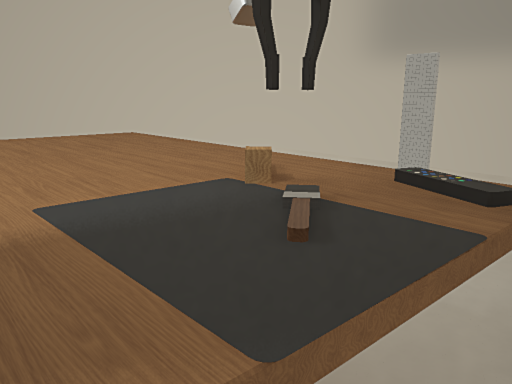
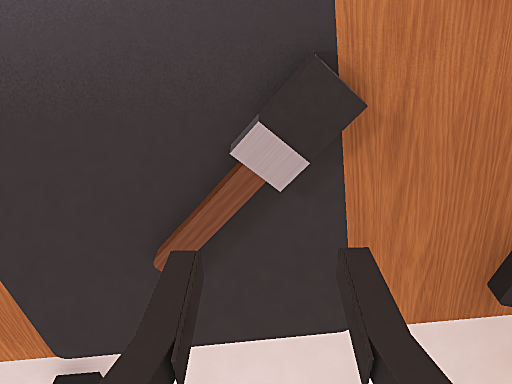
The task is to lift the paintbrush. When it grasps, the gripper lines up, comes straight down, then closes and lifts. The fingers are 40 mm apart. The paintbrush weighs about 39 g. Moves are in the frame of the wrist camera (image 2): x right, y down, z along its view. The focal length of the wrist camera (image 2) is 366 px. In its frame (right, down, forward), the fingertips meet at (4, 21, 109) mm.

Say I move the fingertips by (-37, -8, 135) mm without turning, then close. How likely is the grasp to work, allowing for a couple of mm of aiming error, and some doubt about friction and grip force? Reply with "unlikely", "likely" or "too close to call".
unlikely
